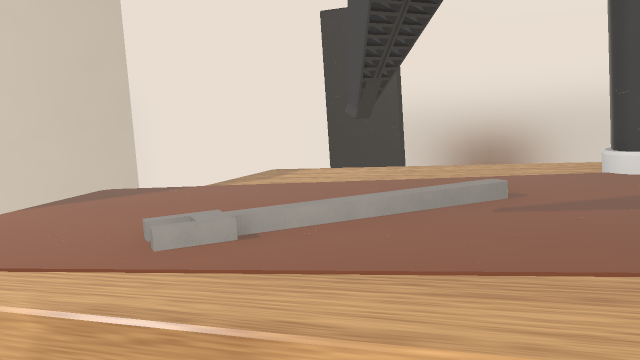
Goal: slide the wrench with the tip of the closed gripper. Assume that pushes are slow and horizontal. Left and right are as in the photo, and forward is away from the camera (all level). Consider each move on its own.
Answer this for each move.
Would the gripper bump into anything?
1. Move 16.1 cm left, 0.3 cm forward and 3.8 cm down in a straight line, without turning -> No
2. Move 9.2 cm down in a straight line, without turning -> Yes
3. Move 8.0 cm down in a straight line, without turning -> Yes
